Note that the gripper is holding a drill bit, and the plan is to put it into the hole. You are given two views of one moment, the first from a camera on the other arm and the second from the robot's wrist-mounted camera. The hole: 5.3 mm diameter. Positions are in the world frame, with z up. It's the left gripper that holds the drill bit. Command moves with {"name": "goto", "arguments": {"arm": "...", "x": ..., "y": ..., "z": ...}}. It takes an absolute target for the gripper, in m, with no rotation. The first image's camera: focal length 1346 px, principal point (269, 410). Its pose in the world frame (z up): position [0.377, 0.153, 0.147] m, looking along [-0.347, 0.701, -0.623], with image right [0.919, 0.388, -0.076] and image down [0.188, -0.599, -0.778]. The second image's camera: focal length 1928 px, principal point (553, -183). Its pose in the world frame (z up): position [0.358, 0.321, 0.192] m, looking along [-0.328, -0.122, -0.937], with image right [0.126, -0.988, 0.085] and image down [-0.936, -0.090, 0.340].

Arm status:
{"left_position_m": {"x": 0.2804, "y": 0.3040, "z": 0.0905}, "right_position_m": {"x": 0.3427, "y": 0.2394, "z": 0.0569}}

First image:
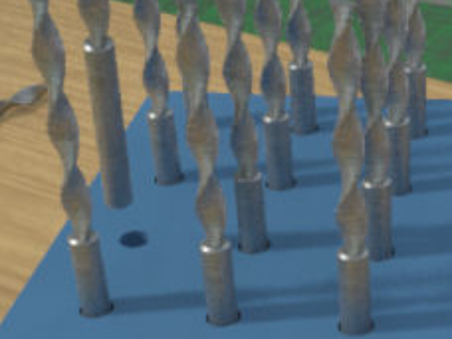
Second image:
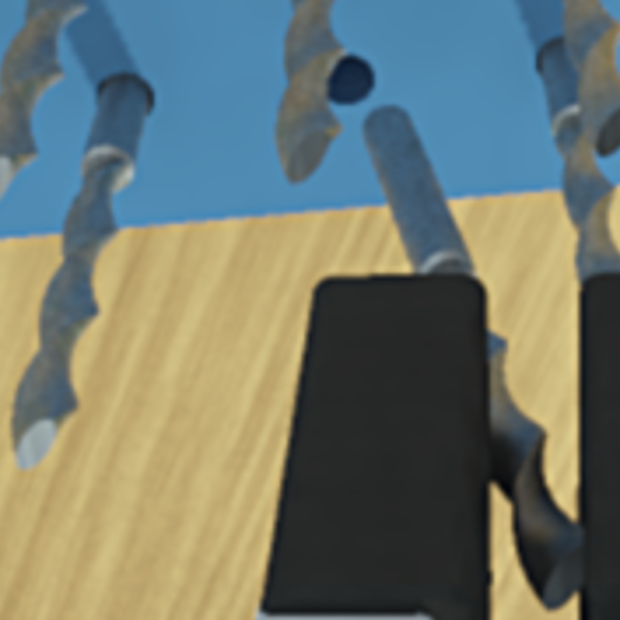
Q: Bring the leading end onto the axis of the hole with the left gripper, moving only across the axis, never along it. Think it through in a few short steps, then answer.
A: Now at {"x": 0.2804, "y": 0.3040, "z": 0.0905}
Move by {"x": -0.0004, "y": 0.0036, "z": 0.0000}
x: 0.2804 - 0.0004 = 0.2800
y: 0.3040 + 0.0036 = 0.3076
z: 0.0905 + 0.0000 = 0.0905
So: {"name": "goto", "arguments": {"arm": "left", "x": 0.2800, "y": 0.3076, "z": 0.0905}}
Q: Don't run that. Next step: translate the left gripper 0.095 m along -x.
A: {"name": "goto", "arguments": {"arm": "left", "x": 0.1854, "y": 0.3040, "z": 0.0905}}
